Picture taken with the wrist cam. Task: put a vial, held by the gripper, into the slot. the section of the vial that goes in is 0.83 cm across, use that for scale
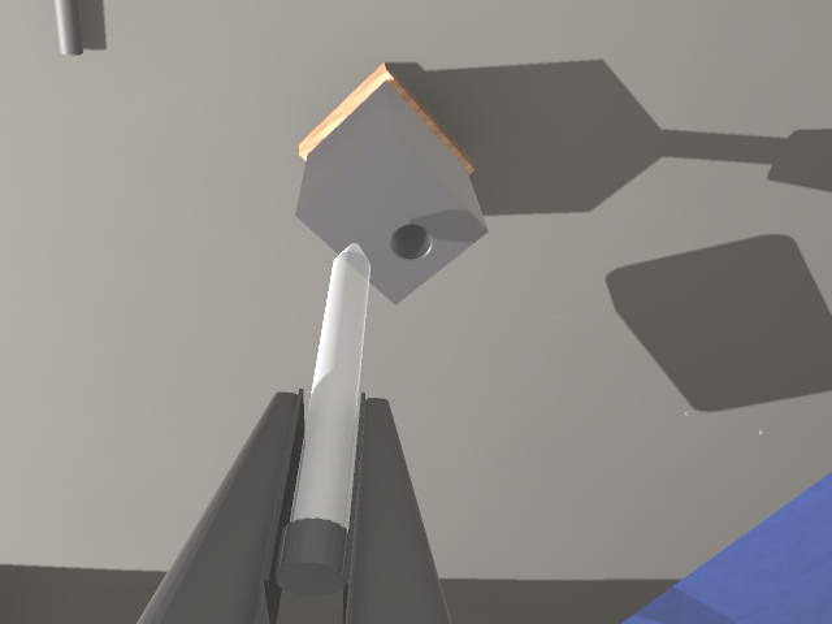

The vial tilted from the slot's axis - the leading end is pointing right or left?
right
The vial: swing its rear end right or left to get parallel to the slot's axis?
right
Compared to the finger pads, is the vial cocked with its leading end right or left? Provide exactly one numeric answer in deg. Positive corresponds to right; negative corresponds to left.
0
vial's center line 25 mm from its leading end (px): (344, 320)
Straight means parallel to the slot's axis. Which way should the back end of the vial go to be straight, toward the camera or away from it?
Toward the camera, by 8°.
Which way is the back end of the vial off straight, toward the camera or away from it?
Away from the camera, by 8°.
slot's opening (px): (411, 242)
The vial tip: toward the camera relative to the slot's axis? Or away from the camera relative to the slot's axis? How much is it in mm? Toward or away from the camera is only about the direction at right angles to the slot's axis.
6 mm toward
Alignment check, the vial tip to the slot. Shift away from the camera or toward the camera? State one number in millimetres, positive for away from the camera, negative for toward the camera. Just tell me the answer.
6
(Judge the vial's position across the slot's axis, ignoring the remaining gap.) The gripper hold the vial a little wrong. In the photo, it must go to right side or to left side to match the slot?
Right side
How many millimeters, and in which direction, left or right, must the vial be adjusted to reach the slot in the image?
14 mm, right
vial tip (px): (354, 246)
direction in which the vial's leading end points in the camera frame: [0.01, -0.67, 0.74]
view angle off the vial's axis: 37 degrees
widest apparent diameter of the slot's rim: 39 px
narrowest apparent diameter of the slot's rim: 34 px
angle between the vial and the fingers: 0 degrees
